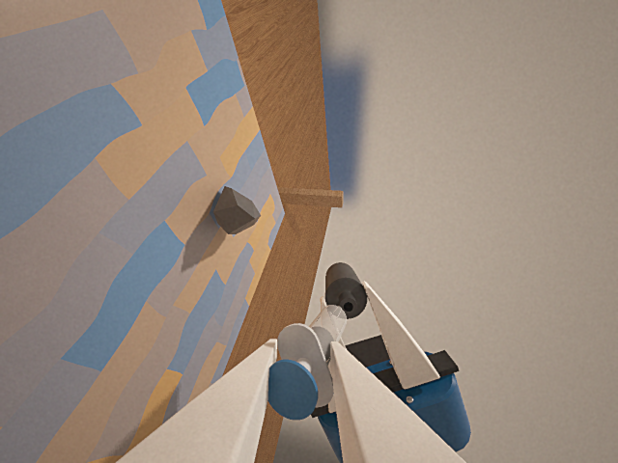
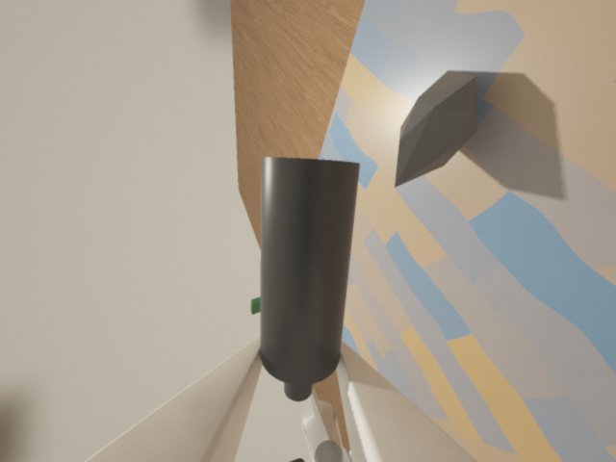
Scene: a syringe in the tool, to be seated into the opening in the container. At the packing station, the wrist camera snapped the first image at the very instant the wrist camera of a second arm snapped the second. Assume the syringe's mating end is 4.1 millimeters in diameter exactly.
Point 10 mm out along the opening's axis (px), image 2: [297, 406]
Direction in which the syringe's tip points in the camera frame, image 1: [0.33, -0.03, 0.94]

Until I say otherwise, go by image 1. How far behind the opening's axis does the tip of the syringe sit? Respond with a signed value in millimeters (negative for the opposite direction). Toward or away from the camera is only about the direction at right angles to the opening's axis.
-1.3
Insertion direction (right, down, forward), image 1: [0.08, -0.02, 1.00]
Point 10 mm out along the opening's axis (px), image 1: [349, 312]
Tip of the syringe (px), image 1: [339, 308]

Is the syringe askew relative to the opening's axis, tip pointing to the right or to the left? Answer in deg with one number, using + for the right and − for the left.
15

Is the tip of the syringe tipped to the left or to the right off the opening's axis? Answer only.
Right
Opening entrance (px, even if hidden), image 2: [298, 388]
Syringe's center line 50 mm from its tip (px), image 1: [317, 344]
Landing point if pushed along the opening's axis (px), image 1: [339, 306]
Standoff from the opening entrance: 4.0 mm
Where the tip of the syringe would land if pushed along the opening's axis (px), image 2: [312, 384]

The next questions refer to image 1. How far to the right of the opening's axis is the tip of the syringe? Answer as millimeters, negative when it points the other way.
-6.3

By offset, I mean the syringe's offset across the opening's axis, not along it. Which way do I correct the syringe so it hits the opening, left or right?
right
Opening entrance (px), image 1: [348, 306]
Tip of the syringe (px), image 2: [311, 391]
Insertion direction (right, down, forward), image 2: [0.05, -0.97, -0.24]
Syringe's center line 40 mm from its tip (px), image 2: [326, 448]

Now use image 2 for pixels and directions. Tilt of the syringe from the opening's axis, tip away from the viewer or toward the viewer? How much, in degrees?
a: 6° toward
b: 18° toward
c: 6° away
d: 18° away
a

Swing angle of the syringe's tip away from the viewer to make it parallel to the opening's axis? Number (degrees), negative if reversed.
6

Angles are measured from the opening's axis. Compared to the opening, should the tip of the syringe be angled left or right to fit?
Right.

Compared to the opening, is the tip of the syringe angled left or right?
Left.
